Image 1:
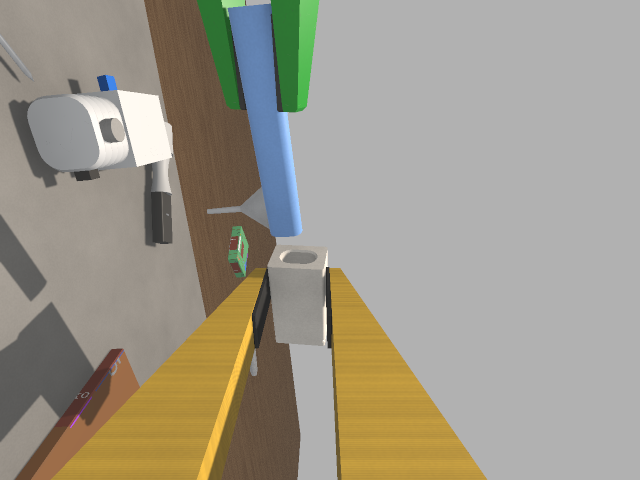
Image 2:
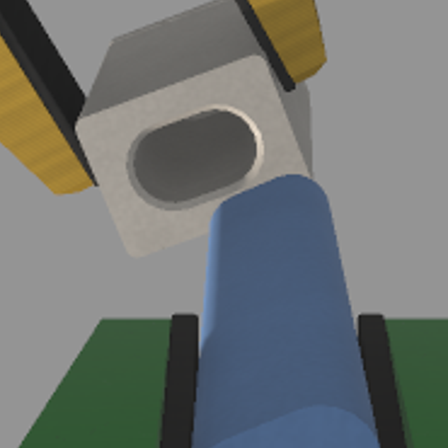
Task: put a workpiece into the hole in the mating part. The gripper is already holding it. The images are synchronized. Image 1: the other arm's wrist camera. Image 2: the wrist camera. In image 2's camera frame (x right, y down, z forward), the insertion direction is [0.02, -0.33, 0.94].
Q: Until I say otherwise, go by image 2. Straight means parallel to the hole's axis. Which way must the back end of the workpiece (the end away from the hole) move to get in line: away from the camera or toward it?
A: Away from the camera
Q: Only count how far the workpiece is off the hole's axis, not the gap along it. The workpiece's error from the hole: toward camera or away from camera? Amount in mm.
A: Away from camera, 4.3 mm.
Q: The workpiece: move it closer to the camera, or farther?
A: Closer
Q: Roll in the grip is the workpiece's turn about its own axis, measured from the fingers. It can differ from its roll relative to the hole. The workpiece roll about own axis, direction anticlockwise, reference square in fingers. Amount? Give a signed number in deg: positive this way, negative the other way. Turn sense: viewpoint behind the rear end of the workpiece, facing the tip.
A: 23
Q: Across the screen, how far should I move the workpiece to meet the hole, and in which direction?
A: 9.4 mm to the left
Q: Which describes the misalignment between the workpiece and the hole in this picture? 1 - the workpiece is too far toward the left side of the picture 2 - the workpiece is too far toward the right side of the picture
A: 2
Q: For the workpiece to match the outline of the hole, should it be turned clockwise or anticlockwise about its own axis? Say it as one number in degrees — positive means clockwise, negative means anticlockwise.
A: 2
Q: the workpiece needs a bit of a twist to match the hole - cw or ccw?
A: cw
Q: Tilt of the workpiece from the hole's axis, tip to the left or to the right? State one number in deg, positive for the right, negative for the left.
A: -1
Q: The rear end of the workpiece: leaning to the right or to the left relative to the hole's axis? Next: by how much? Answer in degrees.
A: 1° right
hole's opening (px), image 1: (298, 256)
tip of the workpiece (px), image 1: (286, 231)
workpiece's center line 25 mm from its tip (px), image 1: (278, 179)
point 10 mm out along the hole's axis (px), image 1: (297, 236)
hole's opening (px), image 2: (194, 158)
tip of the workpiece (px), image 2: (269, 221)
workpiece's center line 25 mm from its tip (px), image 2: (273, 275)
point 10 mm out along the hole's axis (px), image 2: (190, 182)
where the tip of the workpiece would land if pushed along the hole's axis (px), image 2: (270, 201)
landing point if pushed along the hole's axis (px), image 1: (287, 246)
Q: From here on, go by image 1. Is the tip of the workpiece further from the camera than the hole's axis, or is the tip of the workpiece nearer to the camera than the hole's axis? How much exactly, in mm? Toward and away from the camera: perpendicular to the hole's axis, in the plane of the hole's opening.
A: 9.3 mm further
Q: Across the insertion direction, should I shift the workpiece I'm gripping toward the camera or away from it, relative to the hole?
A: I should shift it toward the camera.
